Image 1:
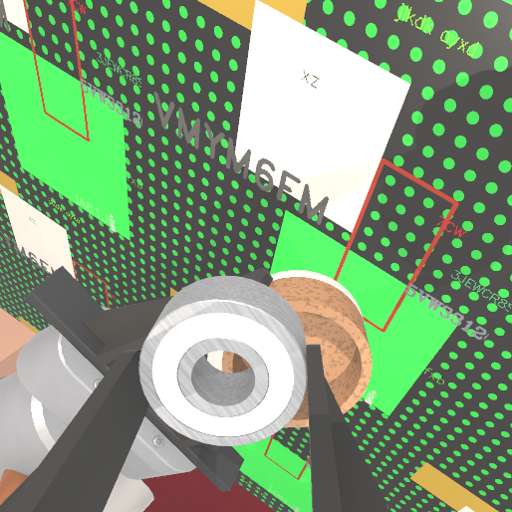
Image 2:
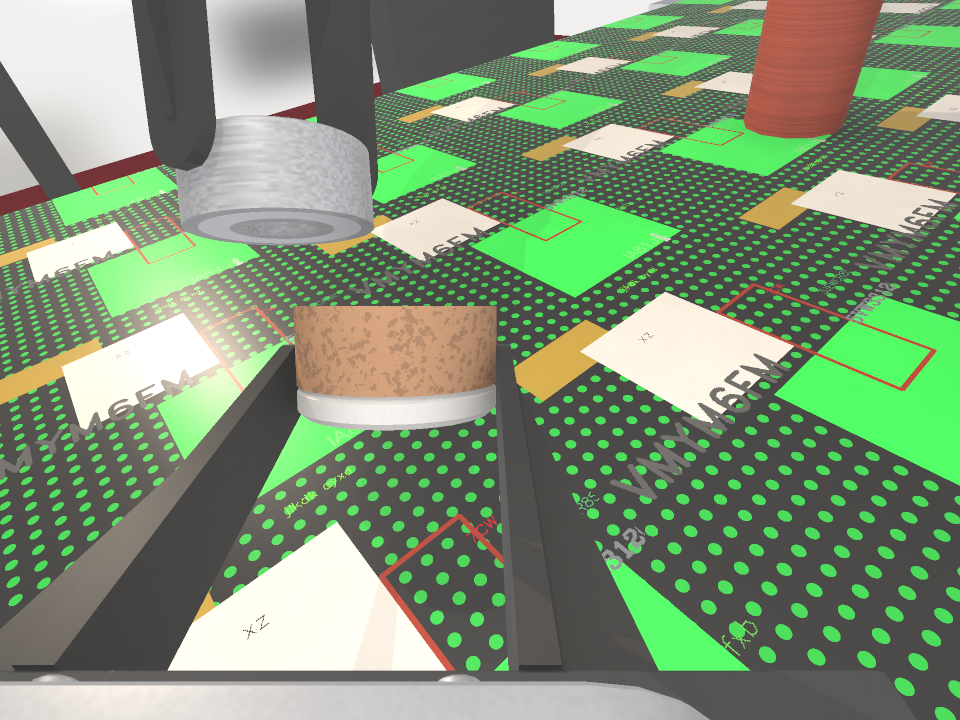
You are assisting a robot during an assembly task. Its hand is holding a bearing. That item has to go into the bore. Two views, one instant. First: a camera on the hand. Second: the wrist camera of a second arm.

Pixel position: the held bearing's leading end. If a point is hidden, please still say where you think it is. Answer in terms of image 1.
x=231, y=347

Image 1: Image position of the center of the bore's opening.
x=296, y=369

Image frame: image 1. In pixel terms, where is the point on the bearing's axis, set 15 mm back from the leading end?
x=223, y=376

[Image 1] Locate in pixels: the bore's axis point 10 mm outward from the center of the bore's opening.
x=296, y=388

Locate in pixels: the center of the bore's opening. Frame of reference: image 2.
x=397, y=306

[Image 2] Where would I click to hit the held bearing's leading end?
x=283, y=229

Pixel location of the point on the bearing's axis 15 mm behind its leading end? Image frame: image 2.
x=277, y=158

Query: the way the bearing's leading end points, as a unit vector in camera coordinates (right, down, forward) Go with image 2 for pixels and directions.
[0.06, 1.00, 0.07]

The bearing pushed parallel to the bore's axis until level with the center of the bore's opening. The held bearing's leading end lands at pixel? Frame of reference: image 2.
x=287, y=306

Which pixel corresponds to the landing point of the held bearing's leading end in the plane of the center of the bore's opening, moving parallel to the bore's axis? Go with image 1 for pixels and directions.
x=237, y=318

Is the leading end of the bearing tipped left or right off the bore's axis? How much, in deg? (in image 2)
Right, 3 degrees

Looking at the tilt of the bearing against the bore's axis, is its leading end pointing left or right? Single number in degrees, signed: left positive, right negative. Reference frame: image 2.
-3

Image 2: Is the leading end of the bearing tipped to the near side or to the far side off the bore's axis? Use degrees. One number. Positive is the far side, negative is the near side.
-4

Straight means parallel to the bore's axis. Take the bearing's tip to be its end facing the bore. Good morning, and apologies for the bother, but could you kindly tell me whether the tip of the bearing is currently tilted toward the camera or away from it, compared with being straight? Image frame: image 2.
Toward

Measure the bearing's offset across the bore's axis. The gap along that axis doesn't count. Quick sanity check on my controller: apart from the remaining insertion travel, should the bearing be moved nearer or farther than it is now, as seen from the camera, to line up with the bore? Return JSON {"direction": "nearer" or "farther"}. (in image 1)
{"direction": "farther"}
